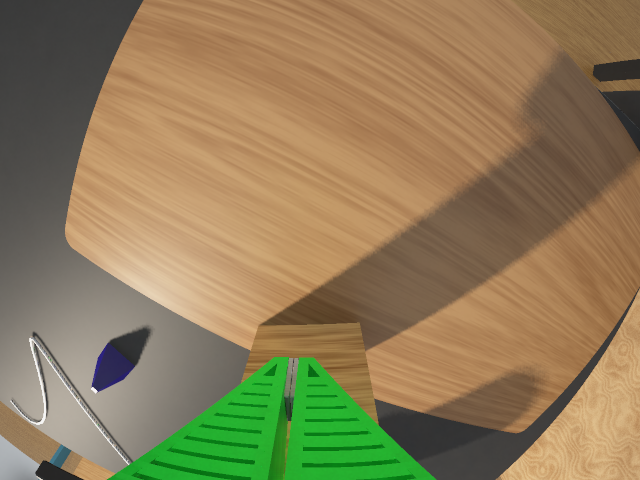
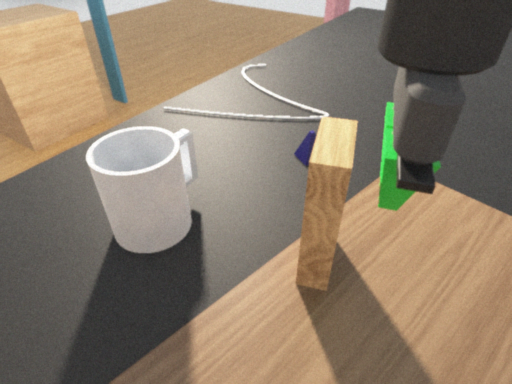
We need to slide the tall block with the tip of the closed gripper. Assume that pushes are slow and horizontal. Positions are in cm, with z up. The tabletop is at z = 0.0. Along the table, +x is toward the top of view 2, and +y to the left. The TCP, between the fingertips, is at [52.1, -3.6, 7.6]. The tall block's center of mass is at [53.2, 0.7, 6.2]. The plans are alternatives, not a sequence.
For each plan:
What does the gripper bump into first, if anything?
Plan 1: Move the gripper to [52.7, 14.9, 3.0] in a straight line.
The tall block
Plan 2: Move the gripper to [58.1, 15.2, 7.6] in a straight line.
The tall block
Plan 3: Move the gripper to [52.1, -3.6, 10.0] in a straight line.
Nothing
